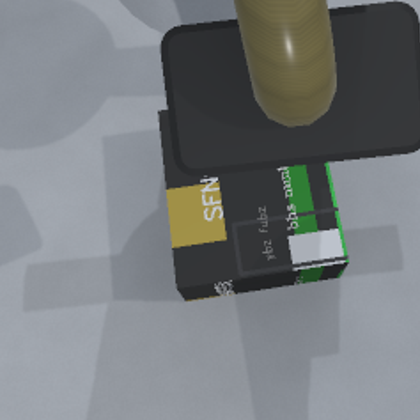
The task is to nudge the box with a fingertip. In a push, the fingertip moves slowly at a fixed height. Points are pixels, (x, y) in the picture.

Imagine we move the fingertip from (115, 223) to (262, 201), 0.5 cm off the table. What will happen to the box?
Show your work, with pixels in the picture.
In the picture, it goes mostly right.
The center of mass is at (249, 195). Projected to the push's height, it's at (250, 202).
The push's line passes through the center of mass.
Pushing right, through the center of mass, slides it with almost no turn.
Answer: It slides along with almost no turn.
